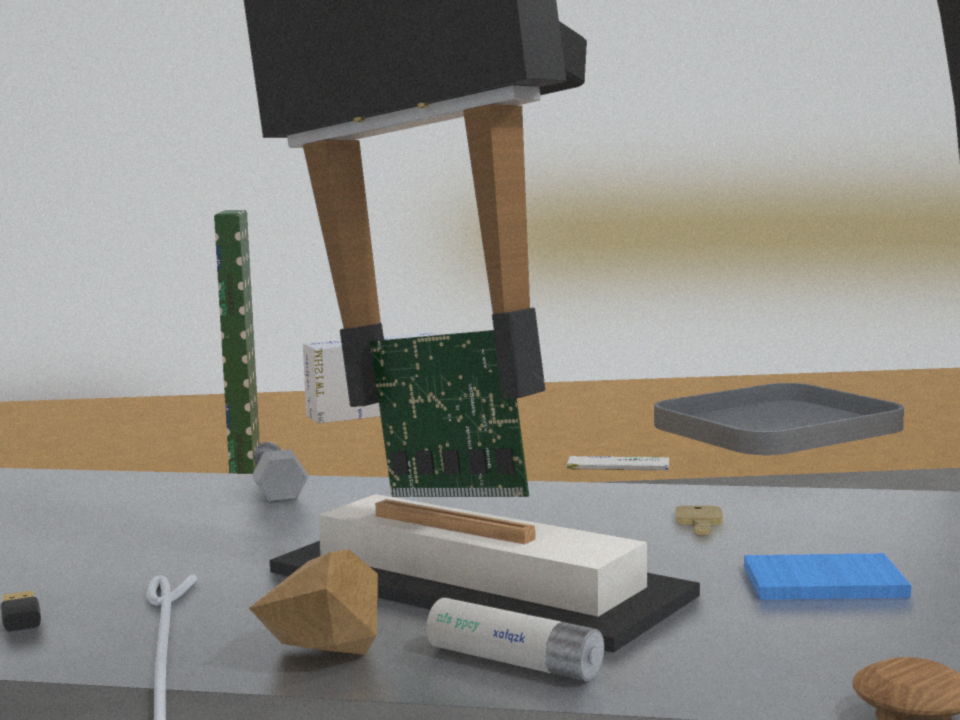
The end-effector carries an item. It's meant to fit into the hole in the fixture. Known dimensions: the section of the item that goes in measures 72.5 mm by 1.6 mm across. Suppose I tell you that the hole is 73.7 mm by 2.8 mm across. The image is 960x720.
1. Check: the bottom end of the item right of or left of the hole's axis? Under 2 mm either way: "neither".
right

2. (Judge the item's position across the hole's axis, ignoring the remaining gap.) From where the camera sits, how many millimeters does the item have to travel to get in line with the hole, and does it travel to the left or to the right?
3 mm, to the left

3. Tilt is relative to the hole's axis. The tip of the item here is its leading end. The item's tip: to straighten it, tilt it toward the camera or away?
Away, by 6°.

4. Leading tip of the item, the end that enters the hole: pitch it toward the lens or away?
Away

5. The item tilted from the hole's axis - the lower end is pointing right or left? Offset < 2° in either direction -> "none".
right

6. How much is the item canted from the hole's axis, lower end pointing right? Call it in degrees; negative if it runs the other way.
6
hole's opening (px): (452, 513)
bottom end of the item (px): (457, 496)
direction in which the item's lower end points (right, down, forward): [0.13, 0.99, 0.07]
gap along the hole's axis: 7 mm
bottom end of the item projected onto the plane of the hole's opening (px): (458, 512)
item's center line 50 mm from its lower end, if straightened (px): (454, 381)
